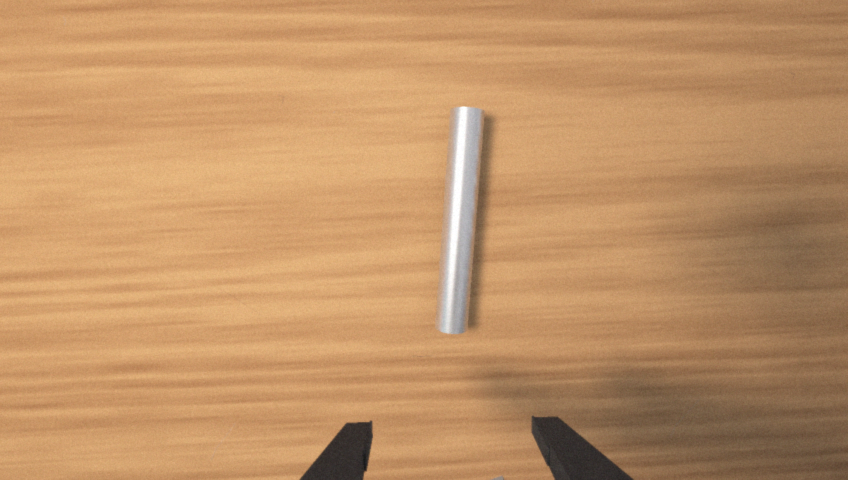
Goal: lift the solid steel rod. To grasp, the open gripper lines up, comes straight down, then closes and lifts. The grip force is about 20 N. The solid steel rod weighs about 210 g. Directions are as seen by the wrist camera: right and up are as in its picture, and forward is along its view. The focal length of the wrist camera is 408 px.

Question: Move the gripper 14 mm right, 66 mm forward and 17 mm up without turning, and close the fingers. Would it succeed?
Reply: No

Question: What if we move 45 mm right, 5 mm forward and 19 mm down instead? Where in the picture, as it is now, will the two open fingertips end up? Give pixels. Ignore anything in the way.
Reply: (502, 475) and (654, 470)
